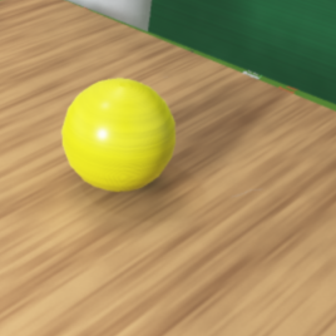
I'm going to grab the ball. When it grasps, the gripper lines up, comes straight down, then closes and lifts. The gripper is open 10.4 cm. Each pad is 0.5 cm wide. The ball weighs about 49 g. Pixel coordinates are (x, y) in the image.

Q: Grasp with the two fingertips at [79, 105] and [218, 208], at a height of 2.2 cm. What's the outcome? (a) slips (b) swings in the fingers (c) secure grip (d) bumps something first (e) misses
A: c
